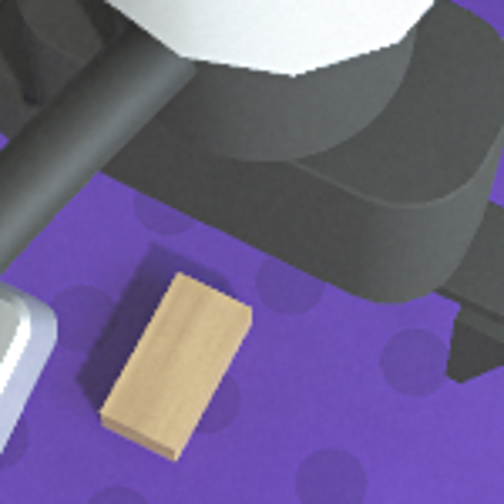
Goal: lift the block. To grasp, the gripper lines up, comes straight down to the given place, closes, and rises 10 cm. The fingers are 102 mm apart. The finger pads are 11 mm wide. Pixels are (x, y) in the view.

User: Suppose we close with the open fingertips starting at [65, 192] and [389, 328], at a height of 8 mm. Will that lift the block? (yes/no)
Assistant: no
